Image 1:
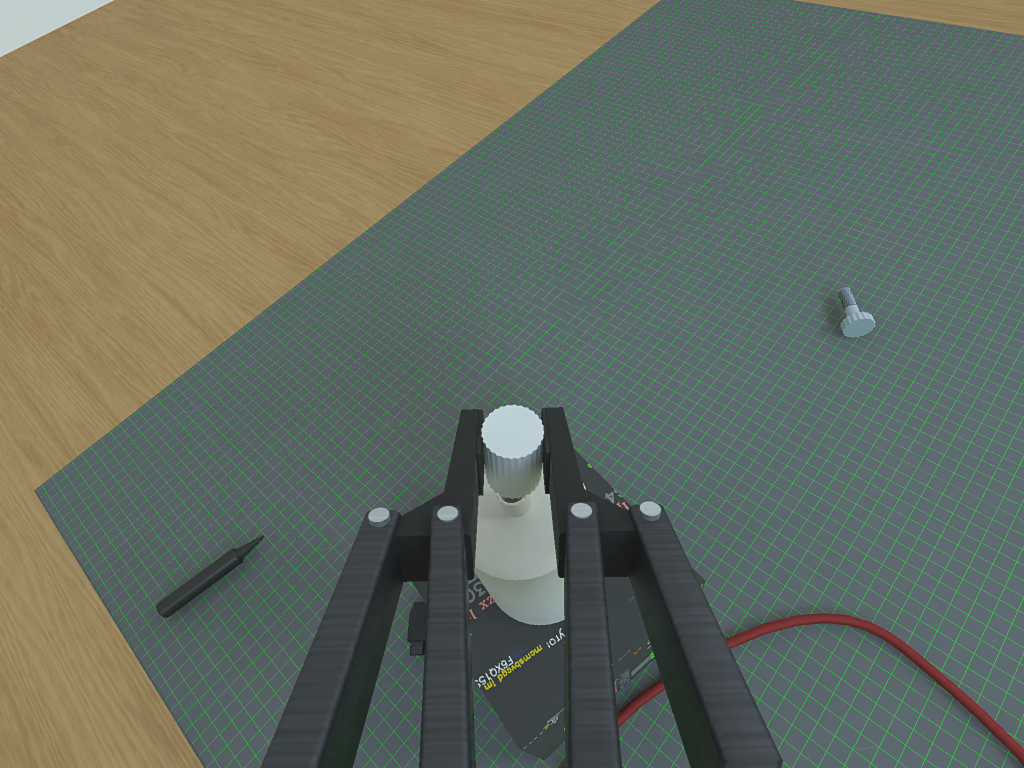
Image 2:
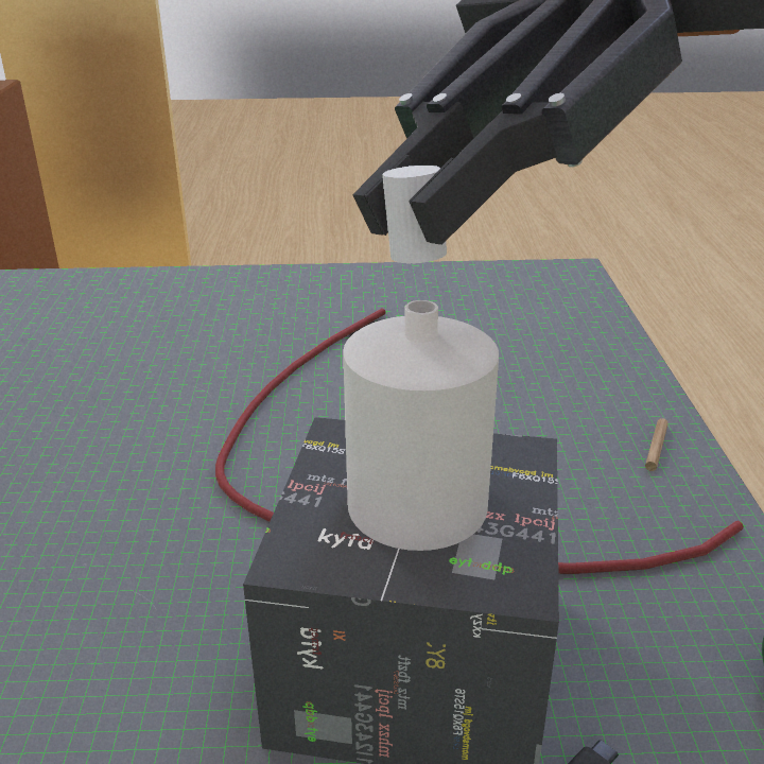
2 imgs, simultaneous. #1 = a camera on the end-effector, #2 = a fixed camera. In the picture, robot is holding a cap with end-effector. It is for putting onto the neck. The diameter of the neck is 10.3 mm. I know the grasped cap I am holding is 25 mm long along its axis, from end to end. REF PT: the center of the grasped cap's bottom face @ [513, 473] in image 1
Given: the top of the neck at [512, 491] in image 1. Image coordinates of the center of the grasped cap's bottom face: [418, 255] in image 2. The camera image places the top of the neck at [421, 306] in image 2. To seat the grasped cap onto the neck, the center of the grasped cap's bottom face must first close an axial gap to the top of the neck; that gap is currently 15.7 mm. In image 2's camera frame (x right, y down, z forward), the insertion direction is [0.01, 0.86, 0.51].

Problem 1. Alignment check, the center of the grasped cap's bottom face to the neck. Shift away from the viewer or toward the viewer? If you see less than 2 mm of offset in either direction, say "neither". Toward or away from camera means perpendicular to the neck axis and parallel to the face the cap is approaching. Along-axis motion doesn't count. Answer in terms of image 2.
Toward
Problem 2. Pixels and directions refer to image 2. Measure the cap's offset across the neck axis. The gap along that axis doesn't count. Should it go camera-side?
Yes.
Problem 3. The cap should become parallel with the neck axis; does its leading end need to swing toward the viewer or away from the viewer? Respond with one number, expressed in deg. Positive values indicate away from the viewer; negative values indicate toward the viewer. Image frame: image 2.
6
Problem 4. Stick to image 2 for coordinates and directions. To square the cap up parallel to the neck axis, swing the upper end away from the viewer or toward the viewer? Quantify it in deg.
6° toward
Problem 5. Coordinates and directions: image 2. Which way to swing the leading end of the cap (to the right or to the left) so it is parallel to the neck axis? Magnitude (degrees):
6° left
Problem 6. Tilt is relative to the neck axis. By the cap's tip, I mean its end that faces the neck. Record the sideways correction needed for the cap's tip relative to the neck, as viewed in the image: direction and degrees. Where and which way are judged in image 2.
Left, 6°
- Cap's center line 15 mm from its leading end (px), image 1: [513, 449]
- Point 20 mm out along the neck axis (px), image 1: [501, 463]
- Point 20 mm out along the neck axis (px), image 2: [422, 245]
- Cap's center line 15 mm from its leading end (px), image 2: [414, 206]
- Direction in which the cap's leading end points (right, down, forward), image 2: [0.10, 0.91, 0.41]
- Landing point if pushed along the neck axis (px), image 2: [417, 302]
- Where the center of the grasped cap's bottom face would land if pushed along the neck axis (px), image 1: [521, 494]
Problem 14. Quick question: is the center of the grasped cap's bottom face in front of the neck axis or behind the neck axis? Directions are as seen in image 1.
In front
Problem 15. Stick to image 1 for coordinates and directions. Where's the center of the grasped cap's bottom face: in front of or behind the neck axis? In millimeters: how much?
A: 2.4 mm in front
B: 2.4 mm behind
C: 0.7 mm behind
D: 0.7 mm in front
A
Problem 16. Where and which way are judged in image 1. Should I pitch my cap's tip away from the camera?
No.
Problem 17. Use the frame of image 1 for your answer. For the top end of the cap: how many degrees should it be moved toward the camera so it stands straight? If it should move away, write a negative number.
-3°
